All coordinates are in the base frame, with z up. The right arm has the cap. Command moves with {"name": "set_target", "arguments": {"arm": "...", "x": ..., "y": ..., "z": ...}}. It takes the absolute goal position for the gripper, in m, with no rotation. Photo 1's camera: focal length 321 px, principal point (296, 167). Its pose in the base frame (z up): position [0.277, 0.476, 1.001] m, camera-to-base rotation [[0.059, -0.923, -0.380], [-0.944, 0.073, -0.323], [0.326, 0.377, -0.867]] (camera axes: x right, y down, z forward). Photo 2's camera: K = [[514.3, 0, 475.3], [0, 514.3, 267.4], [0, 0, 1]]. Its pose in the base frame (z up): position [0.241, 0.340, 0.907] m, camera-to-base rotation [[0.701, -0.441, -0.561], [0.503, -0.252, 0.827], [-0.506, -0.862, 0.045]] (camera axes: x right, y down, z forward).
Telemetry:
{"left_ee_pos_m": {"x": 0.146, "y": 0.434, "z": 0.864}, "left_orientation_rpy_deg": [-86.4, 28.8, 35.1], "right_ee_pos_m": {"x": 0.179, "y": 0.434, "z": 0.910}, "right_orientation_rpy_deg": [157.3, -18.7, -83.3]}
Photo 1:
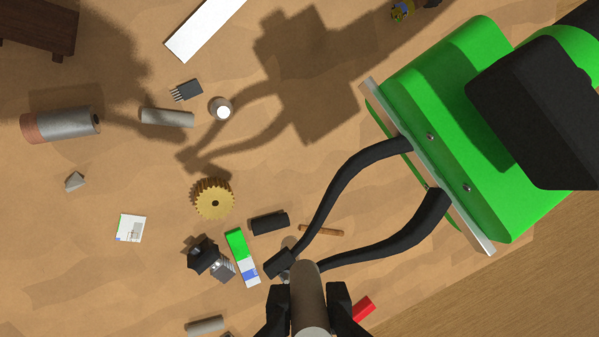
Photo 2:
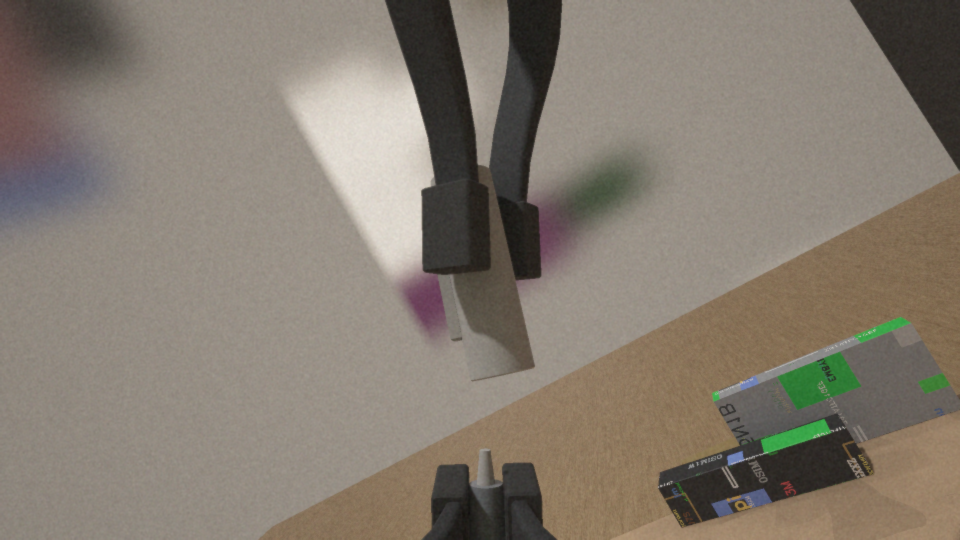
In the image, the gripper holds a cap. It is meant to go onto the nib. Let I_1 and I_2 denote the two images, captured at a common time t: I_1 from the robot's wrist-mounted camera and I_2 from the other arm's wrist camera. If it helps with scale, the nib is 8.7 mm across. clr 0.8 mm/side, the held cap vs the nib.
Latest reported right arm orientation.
[157.3, -18.7, -83.3]
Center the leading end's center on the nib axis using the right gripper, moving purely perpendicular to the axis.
{"name": "set_target", "arguments": {"arm": "right", "x": 0.167, "y": 0.444, "z": 0.911}}
